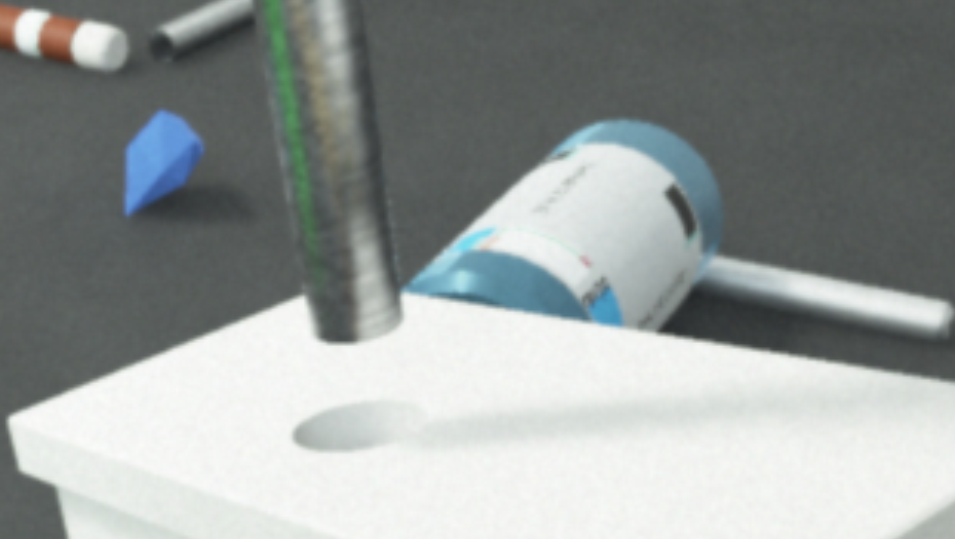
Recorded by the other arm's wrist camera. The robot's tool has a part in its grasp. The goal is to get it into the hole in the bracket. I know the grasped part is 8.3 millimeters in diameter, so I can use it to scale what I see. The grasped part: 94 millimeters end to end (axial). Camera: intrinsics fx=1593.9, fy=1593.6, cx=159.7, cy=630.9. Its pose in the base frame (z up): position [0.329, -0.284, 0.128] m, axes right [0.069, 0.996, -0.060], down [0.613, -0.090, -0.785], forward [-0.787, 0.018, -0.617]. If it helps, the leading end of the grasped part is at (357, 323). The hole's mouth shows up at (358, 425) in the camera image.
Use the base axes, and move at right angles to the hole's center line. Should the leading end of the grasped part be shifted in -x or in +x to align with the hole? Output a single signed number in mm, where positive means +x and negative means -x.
-5.4

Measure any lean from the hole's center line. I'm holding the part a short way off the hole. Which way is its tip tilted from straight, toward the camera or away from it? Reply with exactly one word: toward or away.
away

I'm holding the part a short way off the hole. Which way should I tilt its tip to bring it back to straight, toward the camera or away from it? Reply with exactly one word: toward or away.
toward

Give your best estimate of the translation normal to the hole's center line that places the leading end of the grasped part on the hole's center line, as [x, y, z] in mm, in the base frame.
[-5.4, -0.5, -1.1]

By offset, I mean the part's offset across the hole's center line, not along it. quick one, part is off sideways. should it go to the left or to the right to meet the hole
to the left
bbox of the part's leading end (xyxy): [310, 303, 404, 345]

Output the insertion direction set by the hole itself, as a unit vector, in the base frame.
[0.19, 0.12, -0.97]

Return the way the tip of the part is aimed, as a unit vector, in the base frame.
[0.08, 0.15, -0.99]
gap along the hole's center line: 11.4 mm
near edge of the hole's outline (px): (362, 450)
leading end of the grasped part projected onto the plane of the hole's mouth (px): (374, 444)
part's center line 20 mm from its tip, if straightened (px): (323, 88)

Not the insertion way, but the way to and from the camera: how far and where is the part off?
5.4 mm too close to the camera

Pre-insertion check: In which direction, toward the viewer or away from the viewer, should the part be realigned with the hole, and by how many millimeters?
Away from the viewer, 5.4 mm
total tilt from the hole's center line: 7°
